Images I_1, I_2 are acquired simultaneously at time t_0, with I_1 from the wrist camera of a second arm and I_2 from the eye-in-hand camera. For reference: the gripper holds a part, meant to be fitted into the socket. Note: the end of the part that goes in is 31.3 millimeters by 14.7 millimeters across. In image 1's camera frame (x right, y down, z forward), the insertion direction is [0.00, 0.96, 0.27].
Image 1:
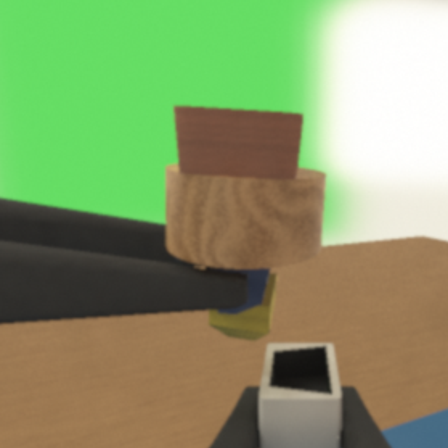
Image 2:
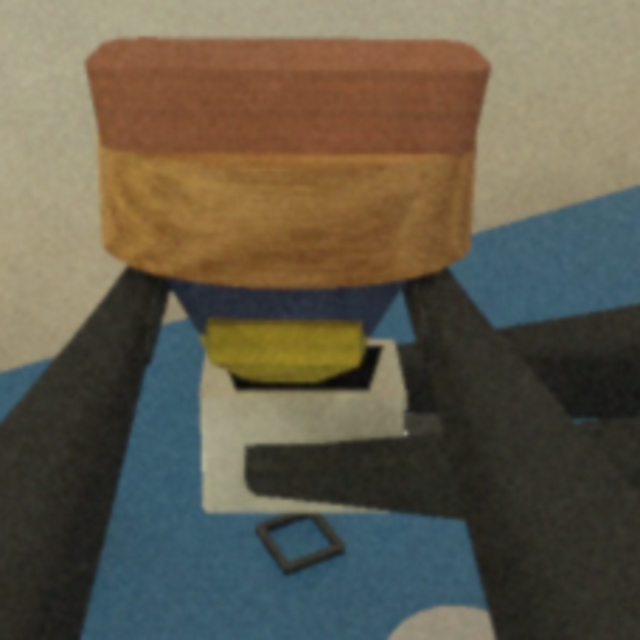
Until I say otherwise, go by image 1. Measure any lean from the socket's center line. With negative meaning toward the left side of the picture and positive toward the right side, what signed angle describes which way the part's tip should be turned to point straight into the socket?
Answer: +3.3°
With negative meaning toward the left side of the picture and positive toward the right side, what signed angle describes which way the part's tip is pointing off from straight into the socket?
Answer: -3.3°
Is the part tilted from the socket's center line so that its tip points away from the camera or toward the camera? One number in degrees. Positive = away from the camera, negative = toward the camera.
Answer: 0.9
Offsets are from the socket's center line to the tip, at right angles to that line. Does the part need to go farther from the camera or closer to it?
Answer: Closer to the camera, by 4.0 mm.
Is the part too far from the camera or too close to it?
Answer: Too far from the camera, by 4.0 mm.
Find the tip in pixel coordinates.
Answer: (243, 330)
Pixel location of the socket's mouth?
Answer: (300, 367)
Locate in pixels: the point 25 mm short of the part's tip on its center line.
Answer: (246, 235)
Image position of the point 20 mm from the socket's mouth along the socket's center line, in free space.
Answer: (300, 292)
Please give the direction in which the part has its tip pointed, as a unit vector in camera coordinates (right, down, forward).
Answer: [-0.06, 0.96, 0.28]
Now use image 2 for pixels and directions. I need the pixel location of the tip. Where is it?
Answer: (284, 370)
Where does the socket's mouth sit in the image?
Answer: (301, 367)
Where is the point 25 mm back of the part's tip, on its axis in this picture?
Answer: (285, 228)
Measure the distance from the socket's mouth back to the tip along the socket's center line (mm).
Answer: 8.9 mm
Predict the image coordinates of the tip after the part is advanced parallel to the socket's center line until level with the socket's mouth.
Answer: (284, 417)
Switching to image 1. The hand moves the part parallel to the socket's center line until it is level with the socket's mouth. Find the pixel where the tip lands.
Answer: (244, 362)
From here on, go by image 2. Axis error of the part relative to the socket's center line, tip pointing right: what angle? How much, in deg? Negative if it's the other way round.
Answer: -0.7
